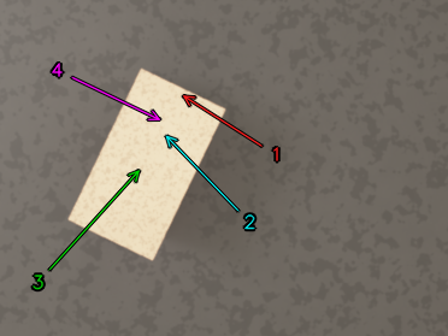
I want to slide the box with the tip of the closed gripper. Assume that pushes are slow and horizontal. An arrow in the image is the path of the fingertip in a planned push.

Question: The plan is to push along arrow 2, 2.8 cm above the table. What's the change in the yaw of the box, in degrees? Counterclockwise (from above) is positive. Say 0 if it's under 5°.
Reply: 29
